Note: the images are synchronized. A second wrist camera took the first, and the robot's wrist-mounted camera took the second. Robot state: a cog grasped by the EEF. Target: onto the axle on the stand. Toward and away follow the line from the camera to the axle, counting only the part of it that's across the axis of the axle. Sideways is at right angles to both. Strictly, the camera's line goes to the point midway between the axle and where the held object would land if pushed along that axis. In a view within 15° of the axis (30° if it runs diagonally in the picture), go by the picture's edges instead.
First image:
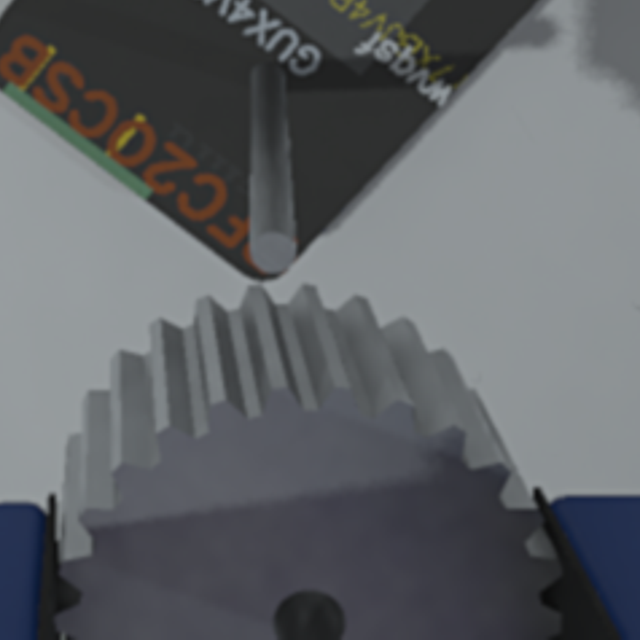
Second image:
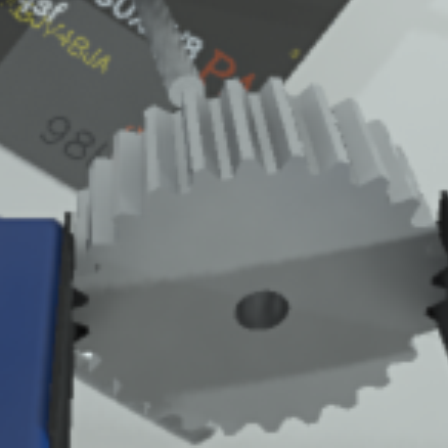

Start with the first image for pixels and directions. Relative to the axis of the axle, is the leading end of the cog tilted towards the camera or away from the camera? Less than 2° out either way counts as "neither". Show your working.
If it were straight, the cog would be seen about 39° from end-on
It's seen about 36° from end-on
Its rear end leans 39 - 36 = 3° towards the camera, so its leading end points away from the camera
Answer: away

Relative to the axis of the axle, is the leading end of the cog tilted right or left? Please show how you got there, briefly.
Leading end at (280, 488)
10 mm back along its center line: (295, 559)
If it were straight, that would be at (282, 566)
The difference has a component of 13.0 px right
At about 11.04 px/mm, that's 13.0 / 11.04 = 1.2 mm
Its rear end leans asin(1.2 / 10) = 7° that way, so its leading end points left
Answer: left
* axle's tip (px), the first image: (273, 252)
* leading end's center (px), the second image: (246, 223)
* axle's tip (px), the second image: (186, 92)
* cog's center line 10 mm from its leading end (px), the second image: (254, 270)
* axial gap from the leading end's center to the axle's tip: 43.4 mm
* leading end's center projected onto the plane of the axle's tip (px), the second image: (186, 88)
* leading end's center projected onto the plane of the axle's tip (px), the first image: (273, 257)
